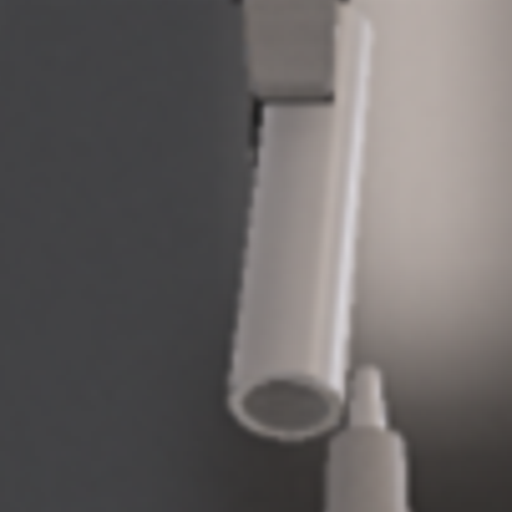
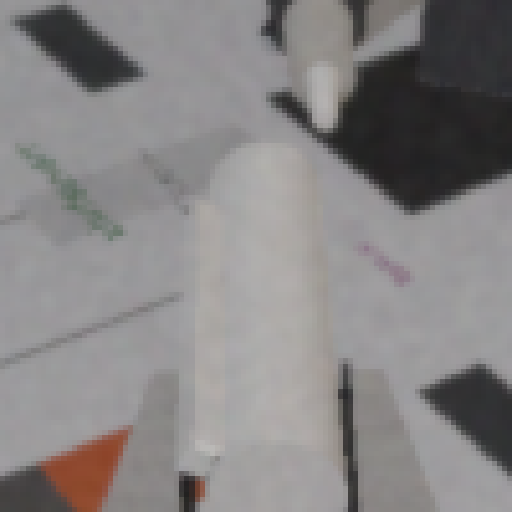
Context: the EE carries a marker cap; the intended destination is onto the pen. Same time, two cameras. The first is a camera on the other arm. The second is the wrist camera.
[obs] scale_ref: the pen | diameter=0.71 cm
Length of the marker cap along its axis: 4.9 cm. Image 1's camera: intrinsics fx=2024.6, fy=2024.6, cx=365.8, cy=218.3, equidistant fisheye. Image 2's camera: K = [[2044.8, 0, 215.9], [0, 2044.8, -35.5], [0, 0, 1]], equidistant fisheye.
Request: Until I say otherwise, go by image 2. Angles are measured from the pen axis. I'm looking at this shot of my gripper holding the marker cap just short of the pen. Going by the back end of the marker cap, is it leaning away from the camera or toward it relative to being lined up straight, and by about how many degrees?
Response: Toward the camera, 3°

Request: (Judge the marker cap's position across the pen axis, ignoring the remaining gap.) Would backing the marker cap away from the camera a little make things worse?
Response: Yes

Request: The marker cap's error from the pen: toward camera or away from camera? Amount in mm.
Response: Away from camera, 7 mm.

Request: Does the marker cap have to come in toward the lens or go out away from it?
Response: in

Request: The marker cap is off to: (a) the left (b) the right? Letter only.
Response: a

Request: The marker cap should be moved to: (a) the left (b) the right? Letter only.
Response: b
